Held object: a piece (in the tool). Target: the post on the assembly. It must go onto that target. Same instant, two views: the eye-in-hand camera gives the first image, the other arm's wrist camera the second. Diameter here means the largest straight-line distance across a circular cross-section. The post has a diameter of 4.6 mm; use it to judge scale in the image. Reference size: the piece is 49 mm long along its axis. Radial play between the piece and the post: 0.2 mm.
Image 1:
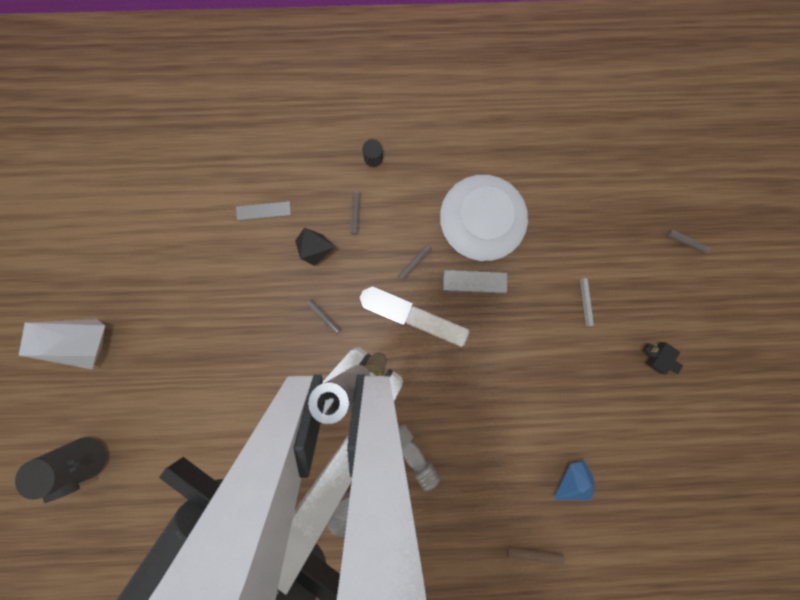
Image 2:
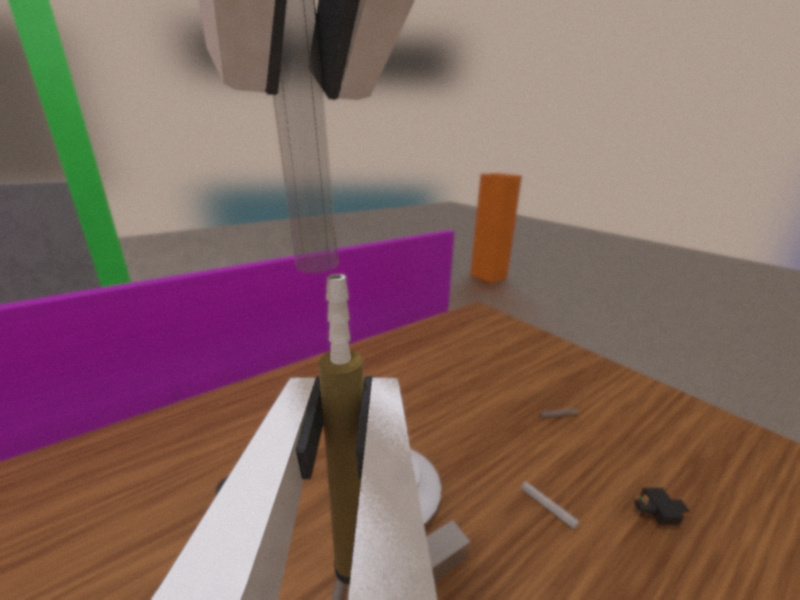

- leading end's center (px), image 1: [358, 377]
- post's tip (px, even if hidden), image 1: [366, 385]
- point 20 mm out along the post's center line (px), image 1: [360, 396]
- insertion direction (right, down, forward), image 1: [-0.01, 0.07, 1.00]
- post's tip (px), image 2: [336, 277]
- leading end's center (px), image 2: [317, 266]
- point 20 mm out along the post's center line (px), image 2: [331, 175]
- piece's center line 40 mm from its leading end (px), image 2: [291, 33]
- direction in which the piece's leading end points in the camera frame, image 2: [0.02, 0.92, 0.40]
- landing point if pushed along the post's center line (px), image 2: [318, 275]
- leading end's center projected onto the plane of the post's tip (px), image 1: [358, 376]
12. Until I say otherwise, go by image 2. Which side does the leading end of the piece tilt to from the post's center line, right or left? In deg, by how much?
right, 2.0°
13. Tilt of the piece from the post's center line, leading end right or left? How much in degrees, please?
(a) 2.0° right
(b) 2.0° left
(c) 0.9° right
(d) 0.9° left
a
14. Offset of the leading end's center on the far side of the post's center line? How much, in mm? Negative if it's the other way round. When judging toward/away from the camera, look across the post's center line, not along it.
1.9
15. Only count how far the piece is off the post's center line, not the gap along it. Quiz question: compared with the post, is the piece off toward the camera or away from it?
Away from it
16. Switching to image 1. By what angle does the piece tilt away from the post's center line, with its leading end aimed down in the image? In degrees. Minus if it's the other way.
1.2
